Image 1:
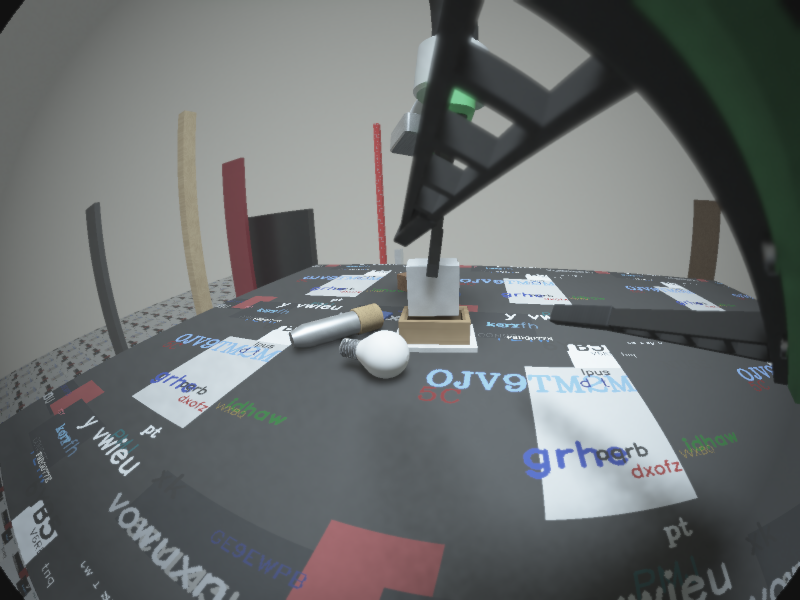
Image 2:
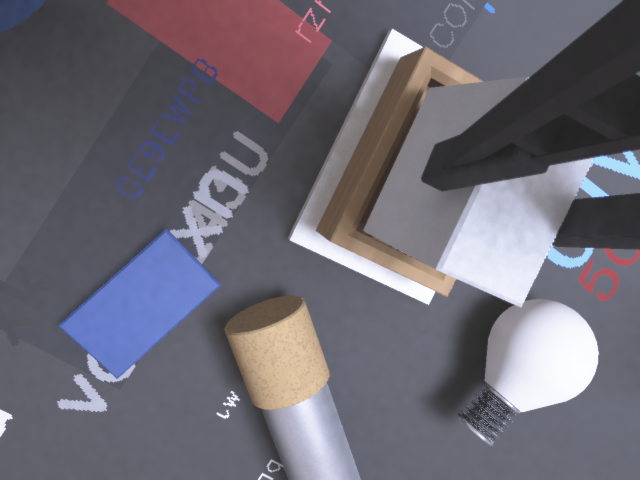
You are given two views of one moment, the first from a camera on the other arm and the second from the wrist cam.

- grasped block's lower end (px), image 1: (433, 311)
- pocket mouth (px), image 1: (435, 313)
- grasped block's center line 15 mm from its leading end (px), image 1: (433, 294)
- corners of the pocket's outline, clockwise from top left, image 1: (409, 307), (461, 308), (463, 319), (406, 318)
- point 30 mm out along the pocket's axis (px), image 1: (434, 277)
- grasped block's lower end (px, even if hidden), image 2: (428, 177)
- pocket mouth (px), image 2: (437, 177)
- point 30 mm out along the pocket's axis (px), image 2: (492, 184)
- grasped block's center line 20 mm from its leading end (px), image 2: (467, 185)
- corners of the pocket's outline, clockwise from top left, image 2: (434, 76), (515, 124), (440, 271), (357, 231)
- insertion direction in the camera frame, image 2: [-0.20, -0.16, 0.97]
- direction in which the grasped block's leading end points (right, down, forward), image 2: [-0.27, -0.20, 0.94]
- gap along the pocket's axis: 1.1 mm
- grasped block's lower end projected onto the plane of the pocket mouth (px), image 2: (427, 176)
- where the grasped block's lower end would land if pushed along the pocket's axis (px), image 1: (433, 312)
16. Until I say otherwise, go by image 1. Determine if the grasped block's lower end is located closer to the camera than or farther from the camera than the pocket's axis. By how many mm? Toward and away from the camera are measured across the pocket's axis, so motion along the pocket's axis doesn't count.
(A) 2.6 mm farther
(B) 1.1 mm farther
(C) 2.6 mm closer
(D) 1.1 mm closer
A
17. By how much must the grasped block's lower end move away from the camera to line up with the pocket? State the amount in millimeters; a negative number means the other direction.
-2.6
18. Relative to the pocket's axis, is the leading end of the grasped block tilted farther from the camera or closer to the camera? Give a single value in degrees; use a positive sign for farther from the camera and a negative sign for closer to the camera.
5
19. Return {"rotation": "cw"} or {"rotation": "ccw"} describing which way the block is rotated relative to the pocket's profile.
{"rotation": "ccw"}
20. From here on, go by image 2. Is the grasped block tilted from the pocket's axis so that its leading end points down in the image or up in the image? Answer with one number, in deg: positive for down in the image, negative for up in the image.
-2
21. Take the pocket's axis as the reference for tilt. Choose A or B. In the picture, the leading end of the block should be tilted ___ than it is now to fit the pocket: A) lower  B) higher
A
